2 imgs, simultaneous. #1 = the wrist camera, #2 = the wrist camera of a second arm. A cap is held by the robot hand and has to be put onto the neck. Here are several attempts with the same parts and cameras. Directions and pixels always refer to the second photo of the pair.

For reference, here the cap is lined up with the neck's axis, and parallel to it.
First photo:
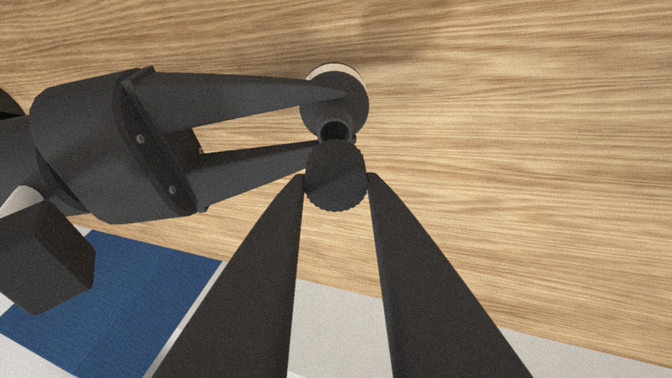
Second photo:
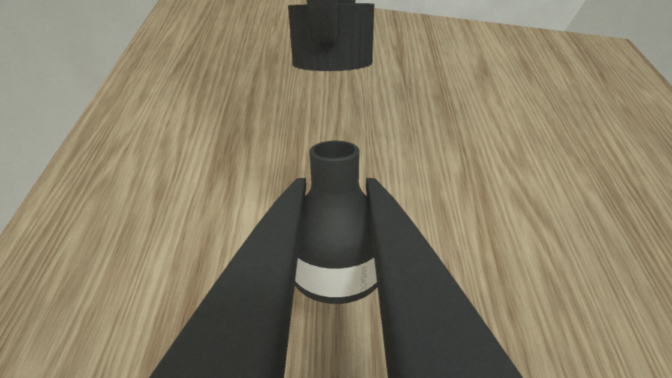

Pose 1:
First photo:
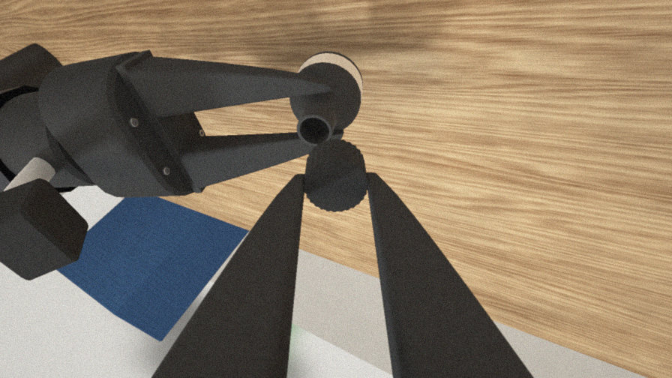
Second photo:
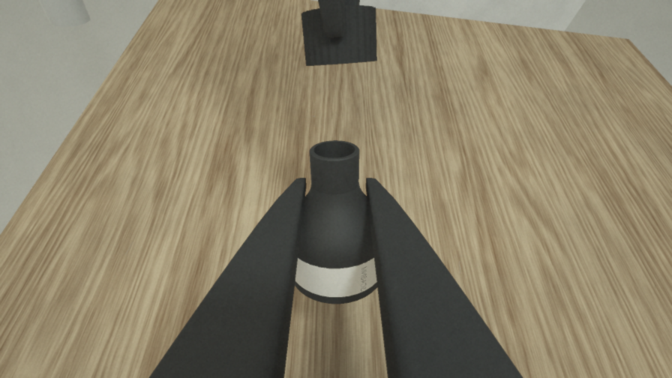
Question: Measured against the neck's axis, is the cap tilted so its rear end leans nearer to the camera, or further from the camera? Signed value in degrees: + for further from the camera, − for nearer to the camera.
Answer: 8.5

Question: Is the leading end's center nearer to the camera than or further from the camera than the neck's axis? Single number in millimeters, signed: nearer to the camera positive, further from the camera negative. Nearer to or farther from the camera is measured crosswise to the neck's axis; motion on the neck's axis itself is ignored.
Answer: -14

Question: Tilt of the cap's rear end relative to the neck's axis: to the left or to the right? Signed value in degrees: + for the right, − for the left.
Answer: -2.9

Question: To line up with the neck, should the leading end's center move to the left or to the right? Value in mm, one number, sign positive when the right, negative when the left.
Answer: -3

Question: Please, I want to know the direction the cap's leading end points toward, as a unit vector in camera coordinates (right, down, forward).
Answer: [0.07, 0.93, 0.36]

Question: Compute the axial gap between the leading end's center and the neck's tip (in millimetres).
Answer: 27 mm

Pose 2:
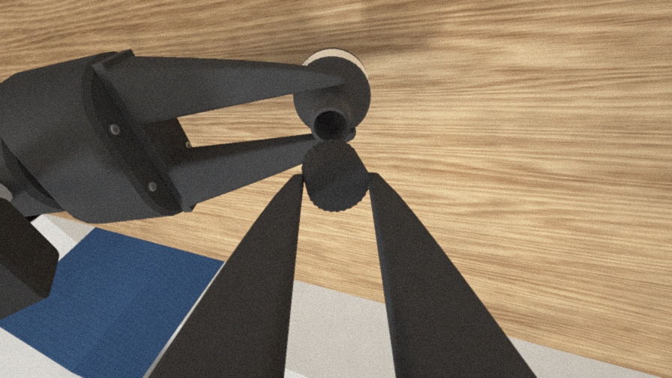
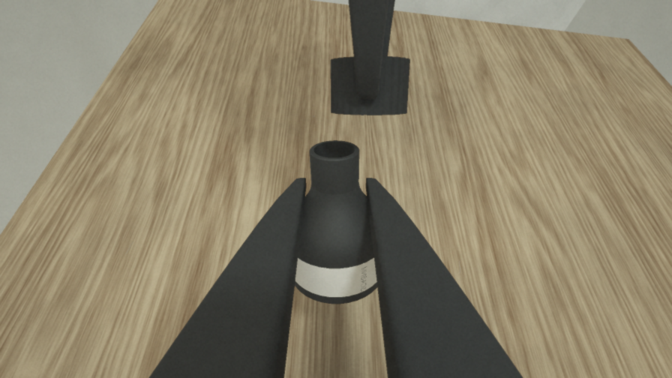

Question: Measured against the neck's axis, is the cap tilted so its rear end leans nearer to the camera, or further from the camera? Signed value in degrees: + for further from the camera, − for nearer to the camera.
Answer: 13.5

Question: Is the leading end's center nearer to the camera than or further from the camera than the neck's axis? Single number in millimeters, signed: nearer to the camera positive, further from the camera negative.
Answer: 2

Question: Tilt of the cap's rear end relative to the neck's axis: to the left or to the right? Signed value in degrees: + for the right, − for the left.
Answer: 0.6

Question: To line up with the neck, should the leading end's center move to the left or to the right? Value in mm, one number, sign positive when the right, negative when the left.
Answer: -12

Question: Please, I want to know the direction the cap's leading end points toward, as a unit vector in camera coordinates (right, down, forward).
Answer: [0.00, 0.96, 0.28]

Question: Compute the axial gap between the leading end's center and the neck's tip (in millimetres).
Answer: 14 mm

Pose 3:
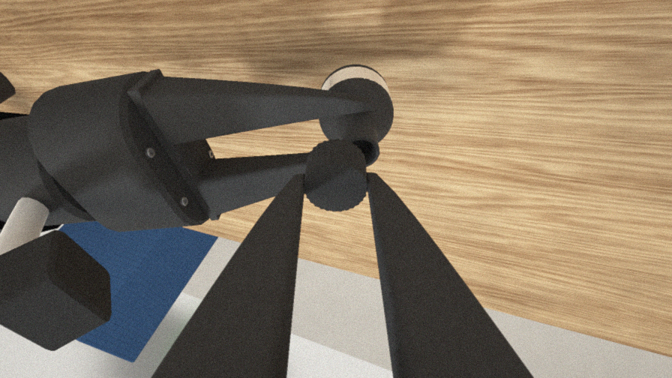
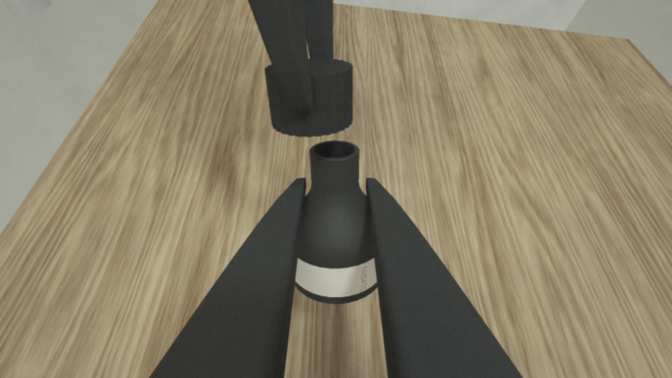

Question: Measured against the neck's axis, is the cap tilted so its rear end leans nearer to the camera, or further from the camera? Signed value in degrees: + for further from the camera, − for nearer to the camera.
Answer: -1.7

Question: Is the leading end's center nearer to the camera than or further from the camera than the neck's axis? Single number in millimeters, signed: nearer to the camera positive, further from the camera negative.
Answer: 10

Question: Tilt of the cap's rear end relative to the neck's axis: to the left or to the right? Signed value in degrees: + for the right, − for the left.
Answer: -0.5

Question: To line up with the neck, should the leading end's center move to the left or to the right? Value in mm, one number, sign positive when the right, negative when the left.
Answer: 7

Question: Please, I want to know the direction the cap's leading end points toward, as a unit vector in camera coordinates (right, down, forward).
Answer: [0.03, 0.85, 0.52]

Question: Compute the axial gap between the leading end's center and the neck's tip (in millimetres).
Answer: 14 mm
